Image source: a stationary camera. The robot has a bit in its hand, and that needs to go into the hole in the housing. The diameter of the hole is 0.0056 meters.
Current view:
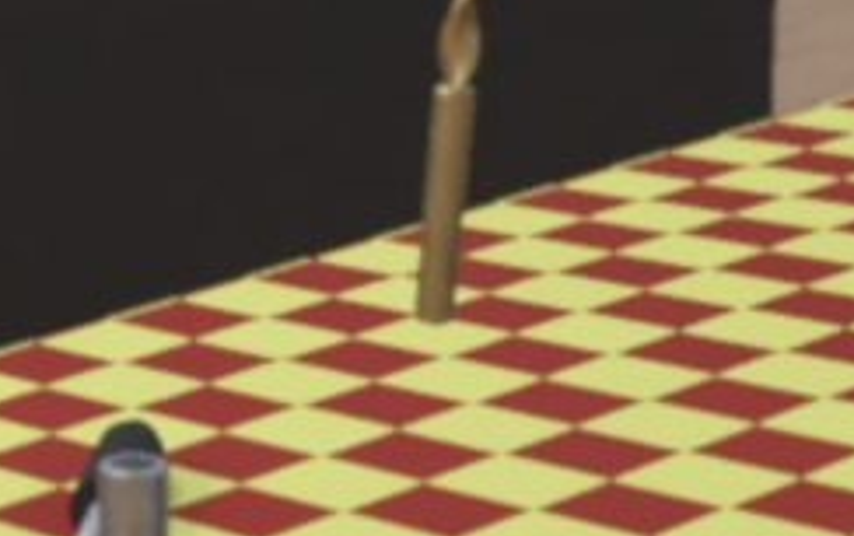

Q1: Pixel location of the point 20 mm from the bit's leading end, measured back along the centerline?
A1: x=449, y=151
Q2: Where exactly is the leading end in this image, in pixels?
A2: x=433, y=321
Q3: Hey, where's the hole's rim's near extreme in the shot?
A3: x=132, y=470
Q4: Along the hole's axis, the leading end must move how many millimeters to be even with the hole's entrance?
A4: 17 mm
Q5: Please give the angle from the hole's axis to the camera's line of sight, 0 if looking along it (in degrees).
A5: 72.1
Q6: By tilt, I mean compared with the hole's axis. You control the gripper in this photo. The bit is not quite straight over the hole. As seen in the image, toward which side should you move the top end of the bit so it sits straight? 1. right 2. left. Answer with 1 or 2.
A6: 2
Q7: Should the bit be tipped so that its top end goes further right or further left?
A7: left
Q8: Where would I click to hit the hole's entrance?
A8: x=133, y=463
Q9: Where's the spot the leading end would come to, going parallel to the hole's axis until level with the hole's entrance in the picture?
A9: x=431, y=463
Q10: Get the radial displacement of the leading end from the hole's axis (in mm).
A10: 34
